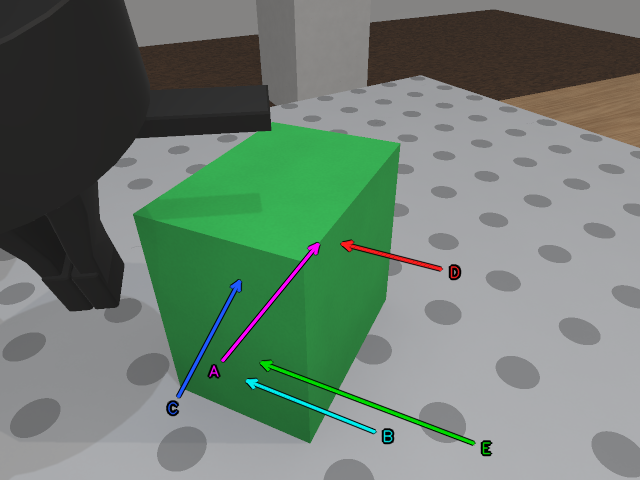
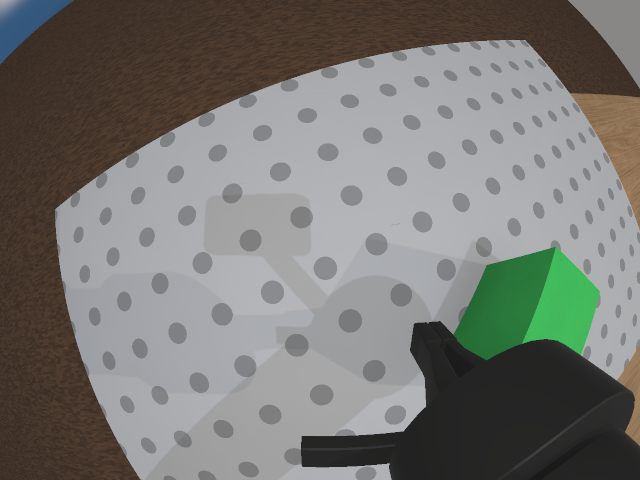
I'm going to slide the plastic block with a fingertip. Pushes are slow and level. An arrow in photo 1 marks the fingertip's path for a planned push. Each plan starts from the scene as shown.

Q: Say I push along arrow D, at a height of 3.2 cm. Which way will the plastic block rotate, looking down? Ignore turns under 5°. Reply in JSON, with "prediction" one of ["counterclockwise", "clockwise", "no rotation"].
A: {"prediction": "counterclockwise"}

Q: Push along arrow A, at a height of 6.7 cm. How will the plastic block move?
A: It slides, and turns counterclockwise by about 20° (seen from above).
